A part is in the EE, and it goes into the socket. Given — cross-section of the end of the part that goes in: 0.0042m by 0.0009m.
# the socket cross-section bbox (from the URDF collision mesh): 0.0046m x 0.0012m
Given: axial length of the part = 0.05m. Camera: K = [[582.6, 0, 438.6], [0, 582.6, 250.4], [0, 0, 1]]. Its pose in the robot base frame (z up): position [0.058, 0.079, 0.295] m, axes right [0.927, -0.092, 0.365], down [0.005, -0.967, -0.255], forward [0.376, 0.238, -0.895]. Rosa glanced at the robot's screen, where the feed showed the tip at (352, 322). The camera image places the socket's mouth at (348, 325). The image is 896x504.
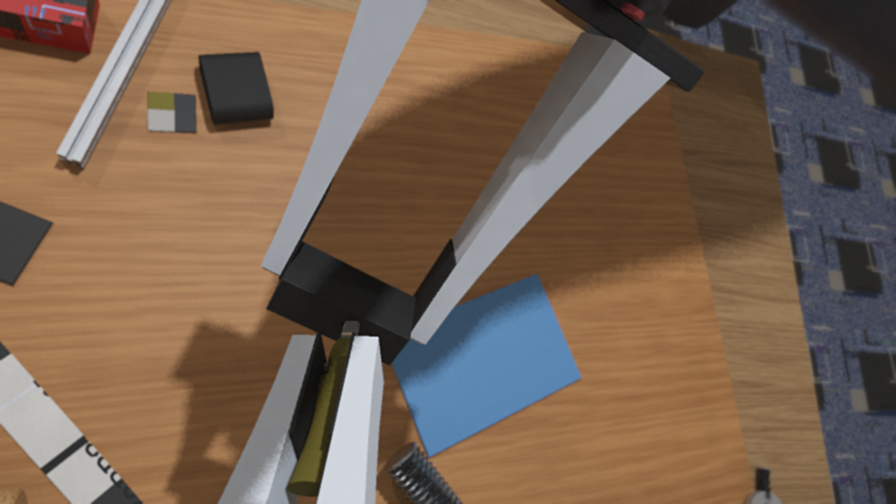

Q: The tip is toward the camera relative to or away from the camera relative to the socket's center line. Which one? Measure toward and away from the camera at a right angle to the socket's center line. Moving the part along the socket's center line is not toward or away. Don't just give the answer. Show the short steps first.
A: Tip at (352, 322), socket at (348, 325)
Gap along the axis ≈ 0.5 mm
Pushed straight in, it lands at (352, 321)
Its miss has a component of 5.6 px toward the camera
Scale that way ≈ 2.78 px/mm
Offset = 5.6 / 2.78 = 2.0 mm
=> toward

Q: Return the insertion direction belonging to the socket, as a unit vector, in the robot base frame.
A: [0.36, 0.72, -0.59]

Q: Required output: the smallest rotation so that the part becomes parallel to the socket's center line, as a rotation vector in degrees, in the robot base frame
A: [0, 0, 0]

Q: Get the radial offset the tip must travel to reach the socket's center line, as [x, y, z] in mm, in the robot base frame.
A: [-0.8, -1.0, -1.7]

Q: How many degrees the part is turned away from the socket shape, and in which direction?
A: 31° counterclockwise

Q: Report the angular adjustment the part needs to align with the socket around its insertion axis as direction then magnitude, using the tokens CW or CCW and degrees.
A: CW 31
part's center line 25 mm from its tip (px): (333, 392)
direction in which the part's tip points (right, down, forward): [0.05, -0.55, 0.83]
